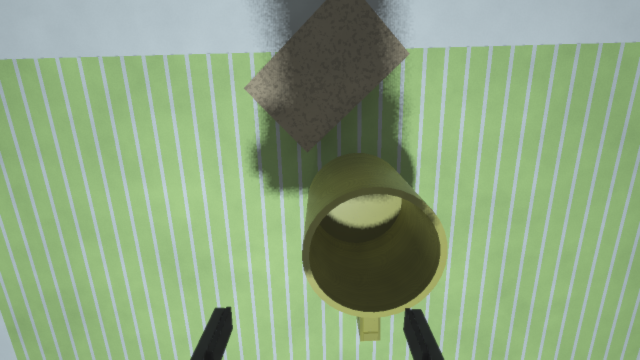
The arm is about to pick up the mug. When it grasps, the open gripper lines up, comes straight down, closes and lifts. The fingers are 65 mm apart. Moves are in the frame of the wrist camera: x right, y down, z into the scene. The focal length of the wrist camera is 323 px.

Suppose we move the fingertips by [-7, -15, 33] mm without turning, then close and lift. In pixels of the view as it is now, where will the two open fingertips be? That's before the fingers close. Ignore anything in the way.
[236, 256] and [371, 257]

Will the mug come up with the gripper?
No.

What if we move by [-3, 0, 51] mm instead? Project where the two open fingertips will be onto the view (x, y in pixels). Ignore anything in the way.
[253, 276] and [374, 277]

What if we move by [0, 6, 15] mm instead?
[242, 316] and [394, 317]

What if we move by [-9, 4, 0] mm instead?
[208, 327] and [379, 328]

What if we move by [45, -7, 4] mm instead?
[349, 295] and [515, 296]

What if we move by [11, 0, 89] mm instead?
[286, 259] and [385, 260]

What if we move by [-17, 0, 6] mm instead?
[193, 310] and [356, 312]

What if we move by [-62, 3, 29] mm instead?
[116, 297] and [255, 298]
